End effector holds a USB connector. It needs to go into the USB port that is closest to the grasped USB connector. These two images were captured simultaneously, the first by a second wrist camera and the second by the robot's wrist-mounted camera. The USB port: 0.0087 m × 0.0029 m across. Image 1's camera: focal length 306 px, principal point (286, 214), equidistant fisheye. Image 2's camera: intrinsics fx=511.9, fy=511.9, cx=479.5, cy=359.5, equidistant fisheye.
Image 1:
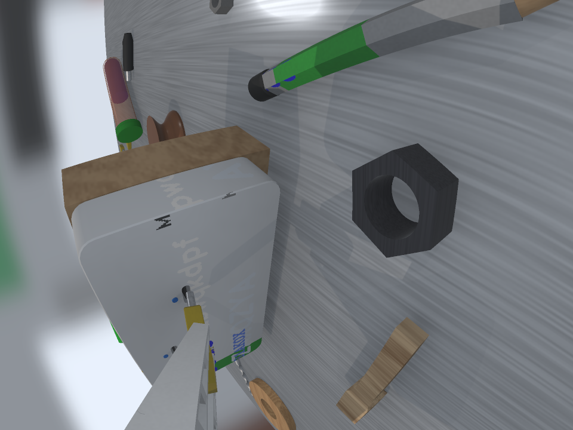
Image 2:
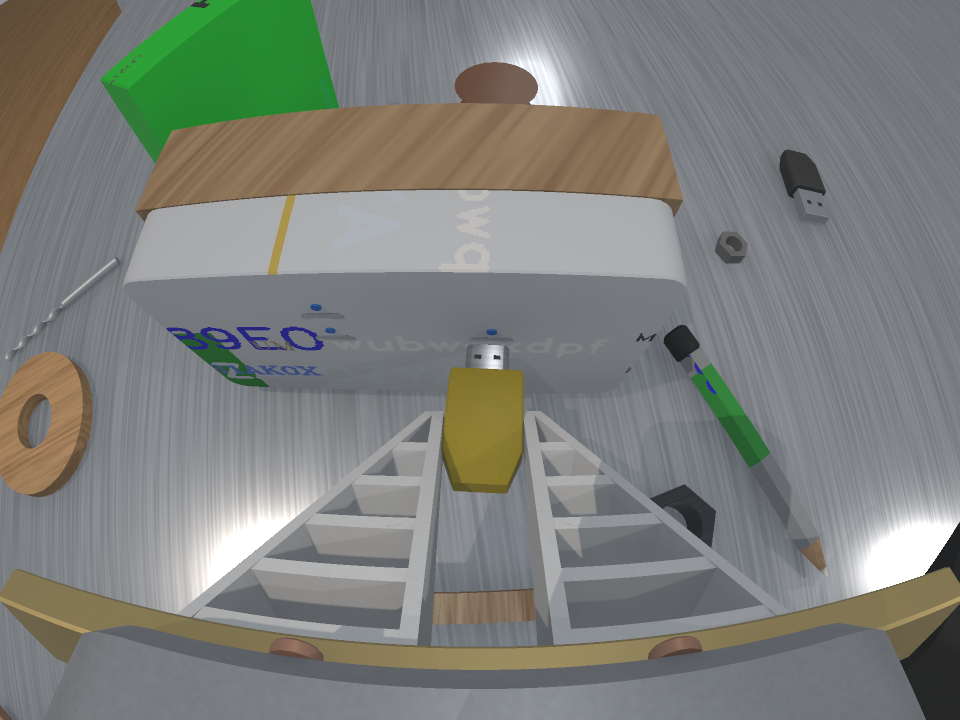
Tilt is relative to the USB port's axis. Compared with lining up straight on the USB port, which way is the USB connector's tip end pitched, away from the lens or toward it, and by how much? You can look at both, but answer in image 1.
Away from the lens, 2°
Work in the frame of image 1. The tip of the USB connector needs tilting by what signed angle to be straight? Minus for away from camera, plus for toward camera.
+2°
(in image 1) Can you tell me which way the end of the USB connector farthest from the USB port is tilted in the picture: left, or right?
Left
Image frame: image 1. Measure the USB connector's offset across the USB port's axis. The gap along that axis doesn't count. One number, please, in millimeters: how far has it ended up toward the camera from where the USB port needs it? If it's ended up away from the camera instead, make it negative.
-0.7 mm
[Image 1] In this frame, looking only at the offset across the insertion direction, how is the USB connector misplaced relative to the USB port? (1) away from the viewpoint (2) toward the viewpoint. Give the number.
1
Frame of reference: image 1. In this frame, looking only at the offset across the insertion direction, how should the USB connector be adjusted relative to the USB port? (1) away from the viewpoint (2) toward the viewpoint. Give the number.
2
